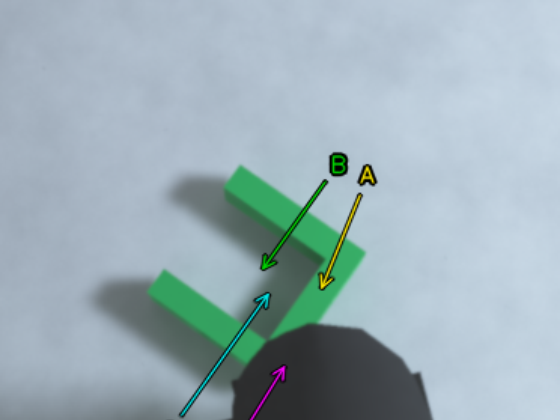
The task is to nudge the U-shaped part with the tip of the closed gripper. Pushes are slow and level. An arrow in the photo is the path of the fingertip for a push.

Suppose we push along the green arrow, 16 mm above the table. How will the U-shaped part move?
It slides, and turns counterclockwise by about 15° (seen from above).
